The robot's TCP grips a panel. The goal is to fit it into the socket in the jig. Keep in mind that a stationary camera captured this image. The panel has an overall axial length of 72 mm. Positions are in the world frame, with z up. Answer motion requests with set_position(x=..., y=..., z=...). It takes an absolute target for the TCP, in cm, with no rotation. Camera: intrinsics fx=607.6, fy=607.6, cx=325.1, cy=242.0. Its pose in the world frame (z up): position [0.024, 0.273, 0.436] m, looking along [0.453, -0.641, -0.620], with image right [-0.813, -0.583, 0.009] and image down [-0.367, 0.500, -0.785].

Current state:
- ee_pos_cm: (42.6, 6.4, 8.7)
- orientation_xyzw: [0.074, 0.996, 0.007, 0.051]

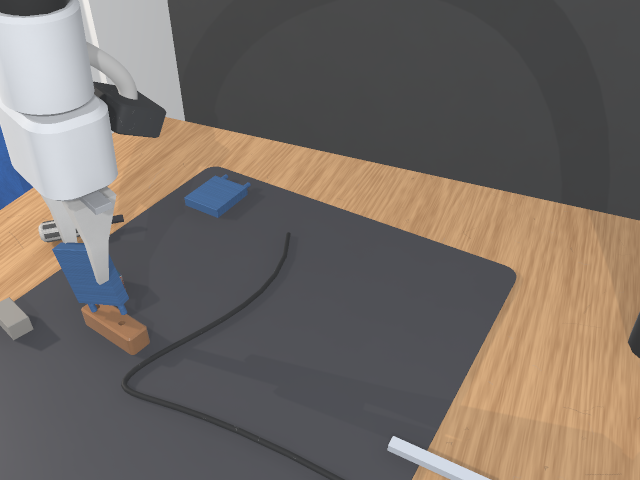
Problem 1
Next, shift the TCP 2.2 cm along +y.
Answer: set_position(x=42.6, y=8.6, z=8.7)
